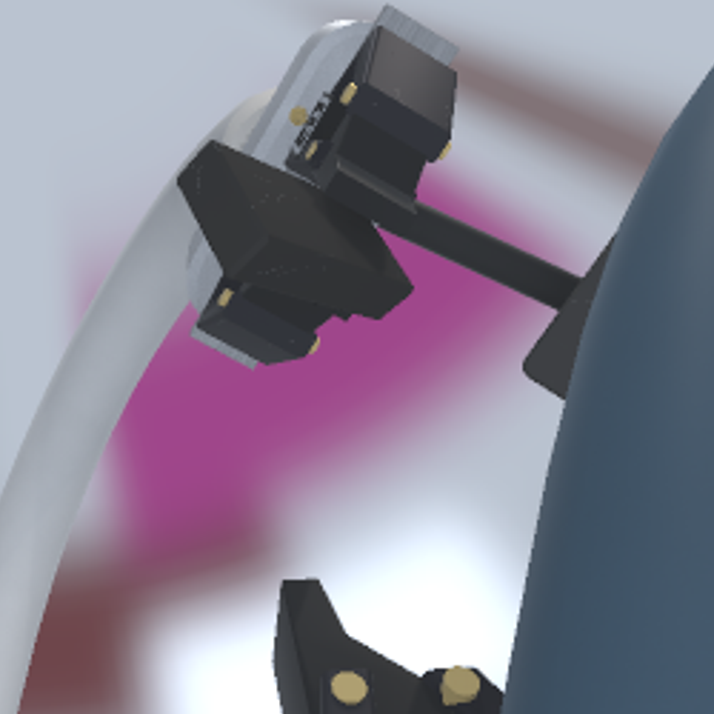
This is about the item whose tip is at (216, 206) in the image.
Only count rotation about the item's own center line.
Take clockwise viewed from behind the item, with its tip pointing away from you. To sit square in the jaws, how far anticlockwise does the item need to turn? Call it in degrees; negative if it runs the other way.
-17.7

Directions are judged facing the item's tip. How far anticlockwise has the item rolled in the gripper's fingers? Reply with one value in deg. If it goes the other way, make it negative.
-17.7

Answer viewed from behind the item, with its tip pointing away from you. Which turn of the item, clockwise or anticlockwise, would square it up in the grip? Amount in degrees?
clockwise, 17.7°
